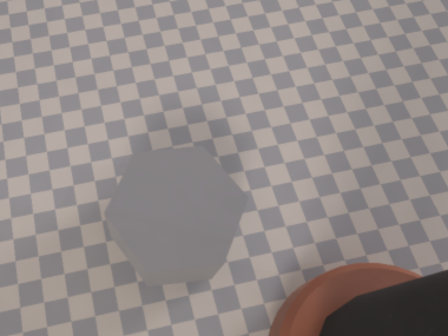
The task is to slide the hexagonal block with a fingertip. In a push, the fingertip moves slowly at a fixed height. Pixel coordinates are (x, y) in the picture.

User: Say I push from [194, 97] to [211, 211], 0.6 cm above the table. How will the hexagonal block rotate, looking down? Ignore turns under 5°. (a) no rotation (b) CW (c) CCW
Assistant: b
